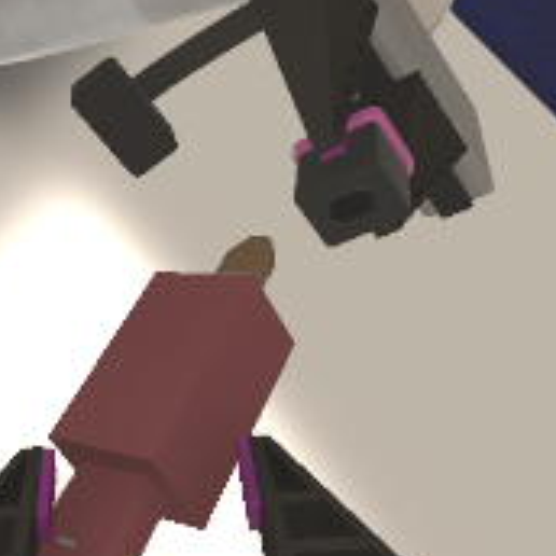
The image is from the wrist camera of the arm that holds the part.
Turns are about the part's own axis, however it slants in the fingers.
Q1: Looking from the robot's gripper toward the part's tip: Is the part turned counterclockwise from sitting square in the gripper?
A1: Yes

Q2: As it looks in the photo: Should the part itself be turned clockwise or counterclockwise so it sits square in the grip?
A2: Clockwise

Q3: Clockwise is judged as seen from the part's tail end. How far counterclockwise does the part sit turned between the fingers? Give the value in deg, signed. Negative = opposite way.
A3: 31
